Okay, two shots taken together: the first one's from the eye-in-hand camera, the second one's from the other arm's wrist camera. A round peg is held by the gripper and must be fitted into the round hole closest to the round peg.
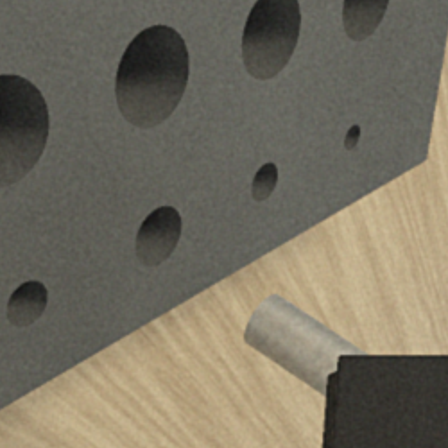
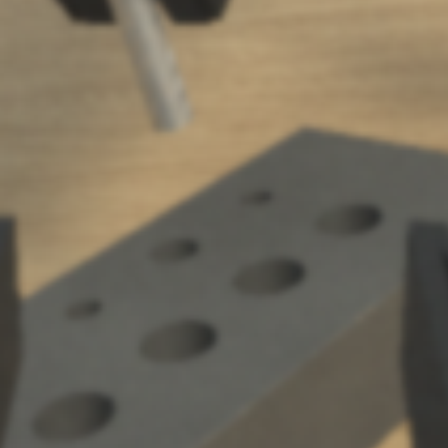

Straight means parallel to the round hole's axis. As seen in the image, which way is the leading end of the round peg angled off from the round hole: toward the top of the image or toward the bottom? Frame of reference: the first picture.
top

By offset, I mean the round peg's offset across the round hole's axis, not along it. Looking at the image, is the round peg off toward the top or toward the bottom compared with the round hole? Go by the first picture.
It's off toward the bottom of the image.

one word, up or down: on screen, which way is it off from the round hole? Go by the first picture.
down

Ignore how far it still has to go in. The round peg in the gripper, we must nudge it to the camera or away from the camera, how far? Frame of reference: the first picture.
Away from the camera, 4 mm.

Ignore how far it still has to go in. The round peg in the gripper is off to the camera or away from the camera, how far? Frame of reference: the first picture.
To the camera, 4 mm.

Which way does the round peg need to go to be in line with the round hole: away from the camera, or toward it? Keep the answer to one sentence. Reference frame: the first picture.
It needs to go away from the camera.

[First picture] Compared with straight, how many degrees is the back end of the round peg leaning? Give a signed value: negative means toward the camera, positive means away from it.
+8°

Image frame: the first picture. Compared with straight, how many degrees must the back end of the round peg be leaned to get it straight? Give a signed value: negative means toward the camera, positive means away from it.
-8°

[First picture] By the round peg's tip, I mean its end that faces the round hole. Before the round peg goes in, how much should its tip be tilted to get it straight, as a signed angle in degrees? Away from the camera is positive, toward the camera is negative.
+8°
